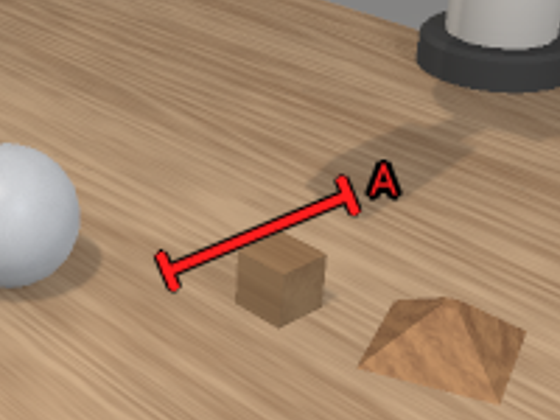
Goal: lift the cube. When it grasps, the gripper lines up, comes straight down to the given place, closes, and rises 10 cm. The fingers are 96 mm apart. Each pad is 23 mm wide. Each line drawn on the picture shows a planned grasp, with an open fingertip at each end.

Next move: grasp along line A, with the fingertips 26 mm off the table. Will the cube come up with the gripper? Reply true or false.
false
